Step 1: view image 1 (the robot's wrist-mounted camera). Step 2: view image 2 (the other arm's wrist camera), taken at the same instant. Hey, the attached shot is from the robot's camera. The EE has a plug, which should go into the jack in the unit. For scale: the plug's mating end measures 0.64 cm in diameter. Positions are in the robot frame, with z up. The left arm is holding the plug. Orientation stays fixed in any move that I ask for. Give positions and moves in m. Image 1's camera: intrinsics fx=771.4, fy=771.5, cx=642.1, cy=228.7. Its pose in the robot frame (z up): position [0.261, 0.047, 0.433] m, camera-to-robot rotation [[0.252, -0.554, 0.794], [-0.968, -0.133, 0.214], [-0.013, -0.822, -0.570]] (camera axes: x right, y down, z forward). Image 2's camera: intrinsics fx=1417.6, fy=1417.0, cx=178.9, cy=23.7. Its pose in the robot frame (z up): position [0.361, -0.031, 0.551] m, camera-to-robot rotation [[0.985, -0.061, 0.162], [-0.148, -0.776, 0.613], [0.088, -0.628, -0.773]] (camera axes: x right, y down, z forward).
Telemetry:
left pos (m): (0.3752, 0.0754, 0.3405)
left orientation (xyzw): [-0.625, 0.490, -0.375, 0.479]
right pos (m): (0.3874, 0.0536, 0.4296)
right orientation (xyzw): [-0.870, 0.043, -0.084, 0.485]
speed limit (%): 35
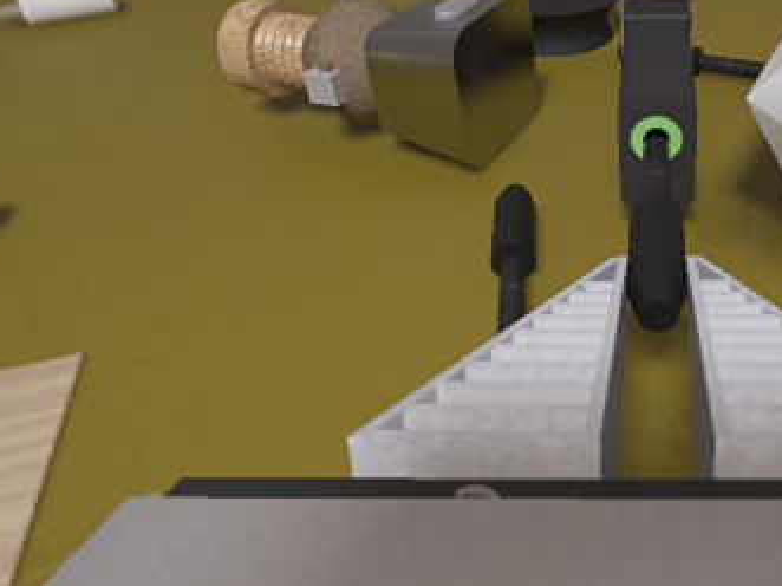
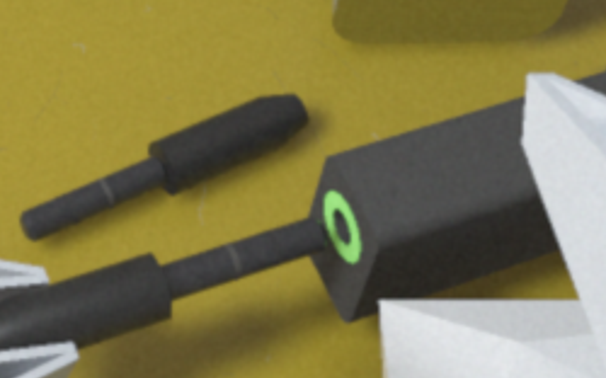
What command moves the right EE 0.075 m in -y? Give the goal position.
(0.3874, -0.0214, 0.4296)

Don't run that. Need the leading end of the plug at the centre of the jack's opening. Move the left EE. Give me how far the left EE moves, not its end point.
(0.0039, 0.0009, -0.0002)
